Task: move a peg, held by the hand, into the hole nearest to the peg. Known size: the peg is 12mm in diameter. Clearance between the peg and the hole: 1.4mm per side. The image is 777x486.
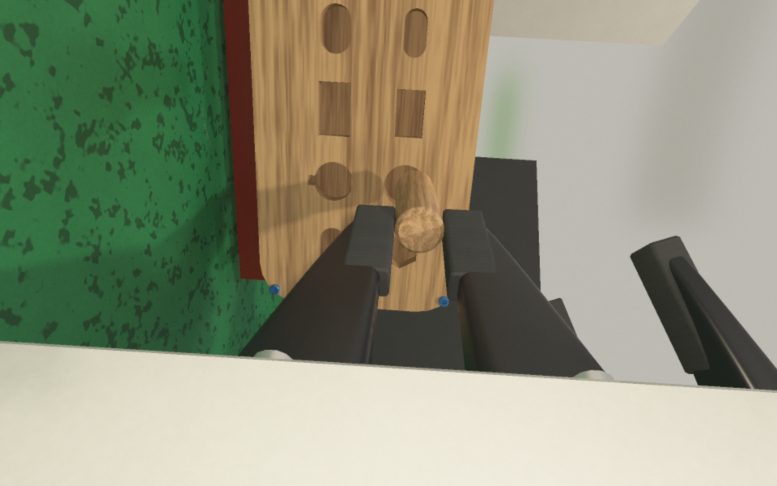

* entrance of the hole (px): [404, 186]
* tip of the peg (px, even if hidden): [414, 188]
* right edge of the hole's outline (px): [425, 186]
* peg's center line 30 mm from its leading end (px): [418, 218]
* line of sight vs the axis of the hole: 12°
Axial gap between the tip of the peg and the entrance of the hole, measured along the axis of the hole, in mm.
Can't tell exactly from nearly end-on: about 0 to 17 mm. A look from the side would help.
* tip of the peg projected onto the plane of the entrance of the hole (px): [413, 180]
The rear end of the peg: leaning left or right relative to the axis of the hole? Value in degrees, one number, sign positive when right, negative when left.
1
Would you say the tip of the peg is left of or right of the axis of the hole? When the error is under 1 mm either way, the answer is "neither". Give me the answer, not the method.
right
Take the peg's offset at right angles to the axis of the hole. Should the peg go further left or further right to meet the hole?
left
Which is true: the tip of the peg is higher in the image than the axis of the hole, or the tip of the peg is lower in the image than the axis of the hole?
higher
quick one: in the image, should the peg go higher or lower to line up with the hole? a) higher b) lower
b
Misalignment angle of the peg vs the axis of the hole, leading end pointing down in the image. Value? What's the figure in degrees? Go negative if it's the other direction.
-3
